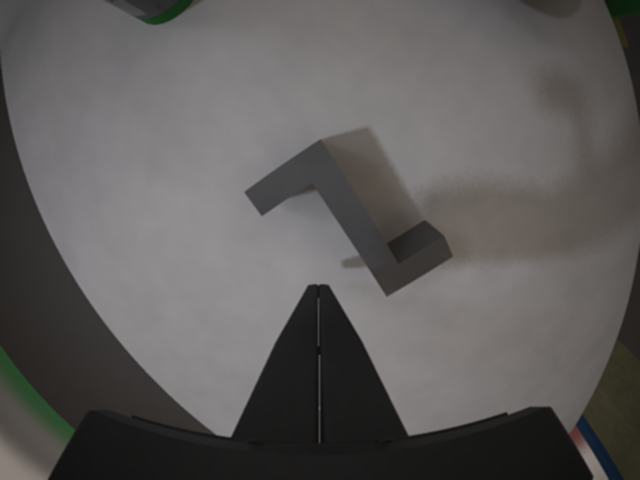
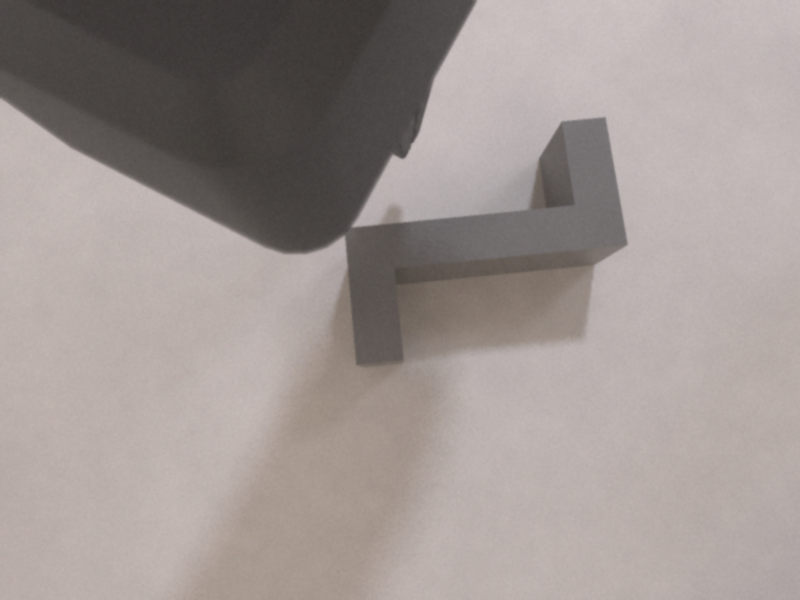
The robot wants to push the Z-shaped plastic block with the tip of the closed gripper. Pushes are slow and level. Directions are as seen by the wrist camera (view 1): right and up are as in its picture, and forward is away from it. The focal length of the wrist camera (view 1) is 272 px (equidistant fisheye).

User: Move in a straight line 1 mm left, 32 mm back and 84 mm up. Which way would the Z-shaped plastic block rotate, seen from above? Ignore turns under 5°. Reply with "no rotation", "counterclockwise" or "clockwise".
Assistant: clockwise

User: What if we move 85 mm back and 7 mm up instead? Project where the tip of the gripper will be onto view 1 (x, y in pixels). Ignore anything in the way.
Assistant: [315, 310]
